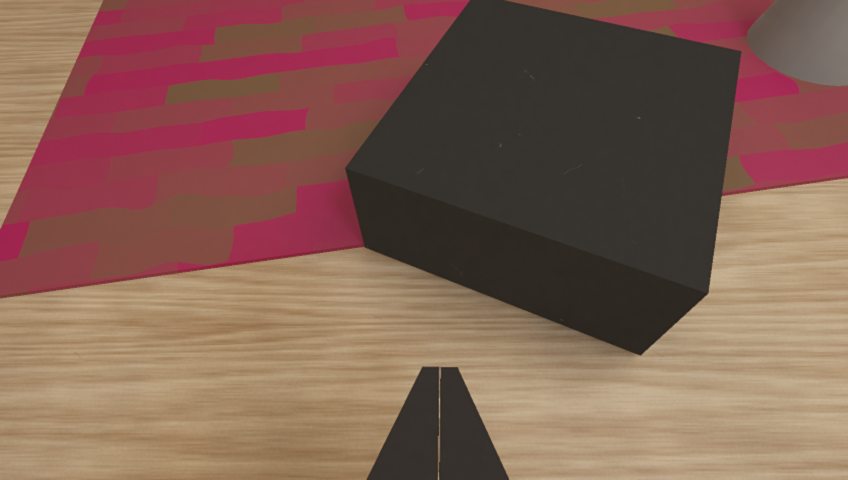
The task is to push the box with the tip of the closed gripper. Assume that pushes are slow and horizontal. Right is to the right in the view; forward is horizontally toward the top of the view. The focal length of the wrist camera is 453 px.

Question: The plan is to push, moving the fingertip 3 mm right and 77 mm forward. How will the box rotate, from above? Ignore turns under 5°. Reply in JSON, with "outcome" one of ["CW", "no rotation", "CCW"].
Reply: {"outcome": "CW"}

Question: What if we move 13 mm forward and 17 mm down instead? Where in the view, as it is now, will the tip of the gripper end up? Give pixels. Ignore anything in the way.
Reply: (438, 362)
